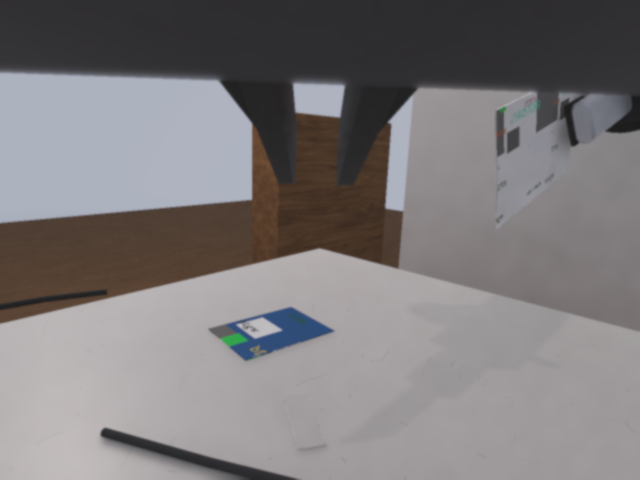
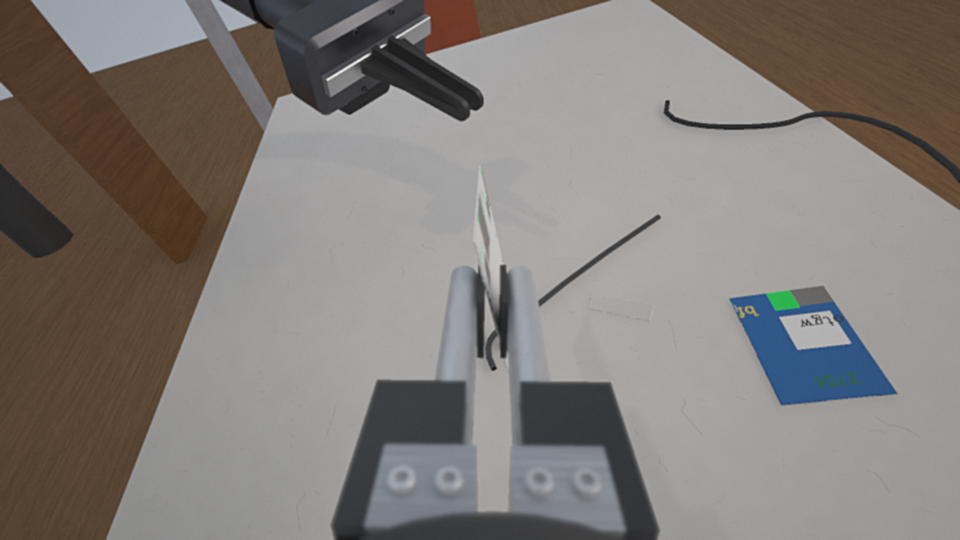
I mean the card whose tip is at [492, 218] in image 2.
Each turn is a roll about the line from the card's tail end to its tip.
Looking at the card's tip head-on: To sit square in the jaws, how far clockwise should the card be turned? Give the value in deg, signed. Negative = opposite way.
-13

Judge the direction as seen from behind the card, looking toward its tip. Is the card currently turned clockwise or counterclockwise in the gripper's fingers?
counterclockwise

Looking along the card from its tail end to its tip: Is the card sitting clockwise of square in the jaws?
no

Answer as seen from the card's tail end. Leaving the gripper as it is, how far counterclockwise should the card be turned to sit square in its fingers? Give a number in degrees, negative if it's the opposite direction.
-13
